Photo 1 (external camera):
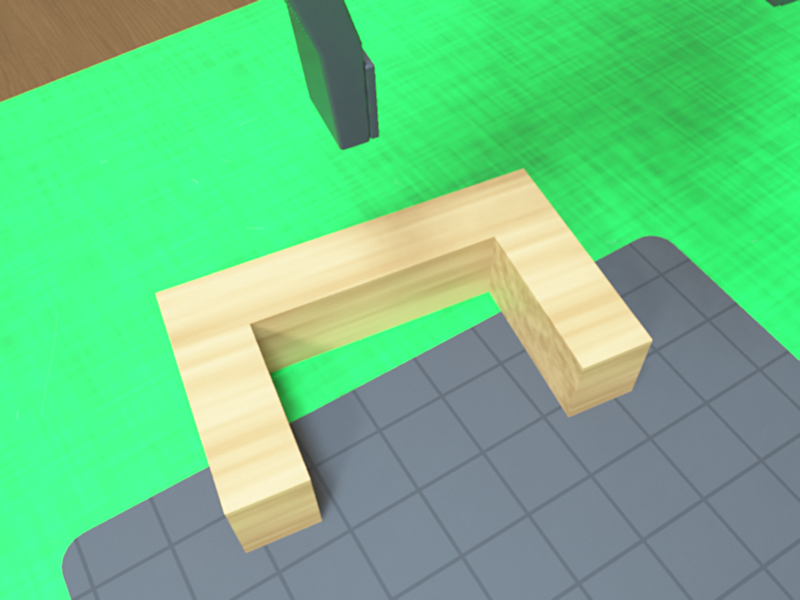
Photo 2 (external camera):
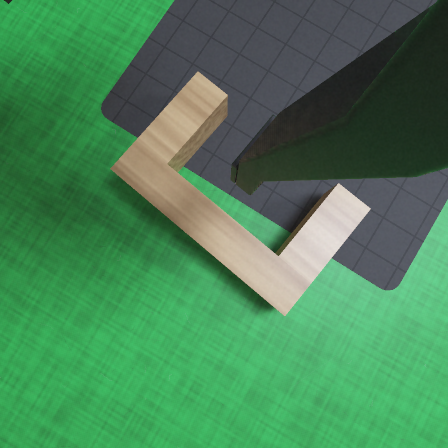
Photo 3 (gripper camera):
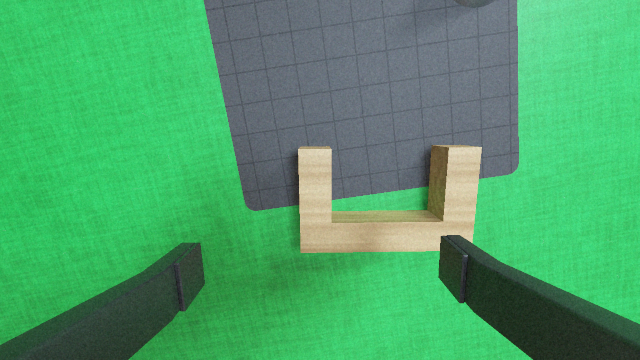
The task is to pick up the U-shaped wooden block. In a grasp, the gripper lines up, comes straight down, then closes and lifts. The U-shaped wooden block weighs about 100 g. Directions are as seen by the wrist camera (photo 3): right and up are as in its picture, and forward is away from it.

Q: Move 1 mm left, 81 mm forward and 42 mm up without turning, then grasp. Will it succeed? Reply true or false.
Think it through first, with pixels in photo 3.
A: Open fingertips: (247, 174) and (390, 170)
Their height above the table: 20 mm
Way in: clear.
The fingers overlap it by 10 mm from their tips.
Width at the pads: 23 mm
Once gripped, the pads press on it head-on.
Weight: about 100 g
Center of mass: (382, 208), 62 mm horizontally from the middle of where it's gripped
The pads can hold that.
Answer: true

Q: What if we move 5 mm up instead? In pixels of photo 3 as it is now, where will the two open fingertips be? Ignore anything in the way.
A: (203, 252) and (438, 246)

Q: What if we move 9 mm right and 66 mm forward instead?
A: (256, 234) and (409, 229)
